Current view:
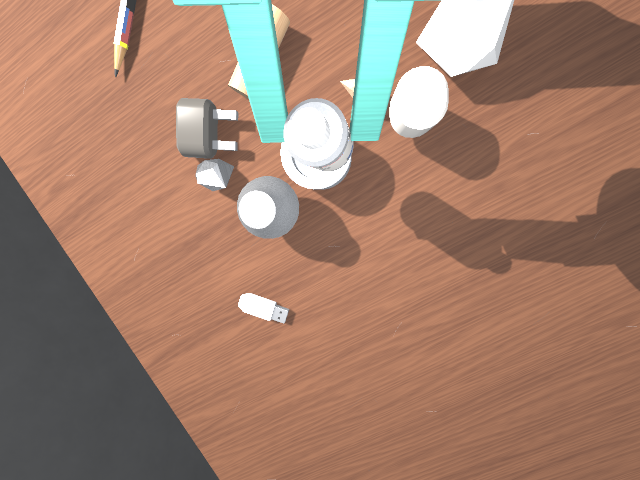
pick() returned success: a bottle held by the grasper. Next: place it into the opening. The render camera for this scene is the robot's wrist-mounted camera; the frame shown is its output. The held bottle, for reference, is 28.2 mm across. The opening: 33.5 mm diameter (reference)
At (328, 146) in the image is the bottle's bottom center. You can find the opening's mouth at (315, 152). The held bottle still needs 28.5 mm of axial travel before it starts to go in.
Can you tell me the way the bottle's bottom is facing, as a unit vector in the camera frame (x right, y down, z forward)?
[0.18, -0.17, 0.97]
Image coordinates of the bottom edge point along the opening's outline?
(315, 178)
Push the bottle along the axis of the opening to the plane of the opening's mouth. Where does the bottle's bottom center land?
(332, 152)
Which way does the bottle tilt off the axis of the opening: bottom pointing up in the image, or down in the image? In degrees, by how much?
up, 1 degree
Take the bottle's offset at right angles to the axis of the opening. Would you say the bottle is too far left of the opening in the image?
No
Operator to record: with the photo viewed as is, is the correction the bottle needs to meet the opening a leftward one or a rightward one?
Leftward
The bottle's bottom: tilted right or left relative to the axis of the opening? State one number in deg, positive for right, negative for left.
4
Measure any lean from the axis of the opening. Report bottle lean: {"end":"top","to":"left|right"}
{"end":"top","to":"left"}
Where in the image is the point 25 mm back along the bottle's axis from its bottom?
(321, 138)
